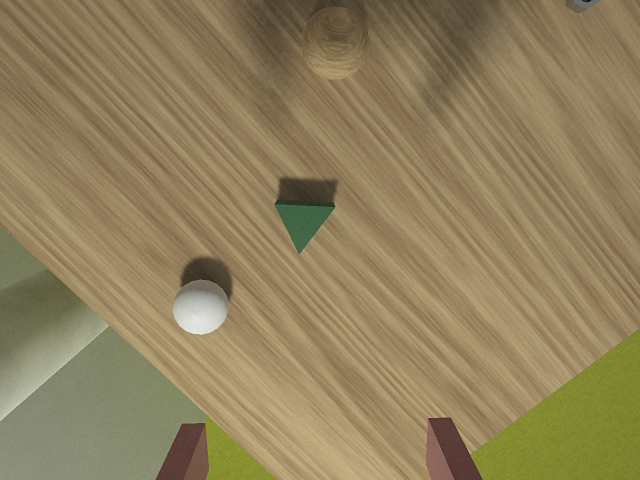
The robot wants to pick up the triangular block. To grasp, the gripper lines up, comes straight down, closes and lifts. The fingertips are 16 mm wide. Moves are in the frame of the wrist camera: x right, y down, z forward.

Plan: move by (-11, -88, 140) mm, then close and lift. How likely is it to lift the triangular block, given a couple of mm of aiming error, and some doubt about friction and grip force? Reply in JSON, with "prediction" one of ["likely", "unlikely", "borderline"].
{"prediction": "likely"}
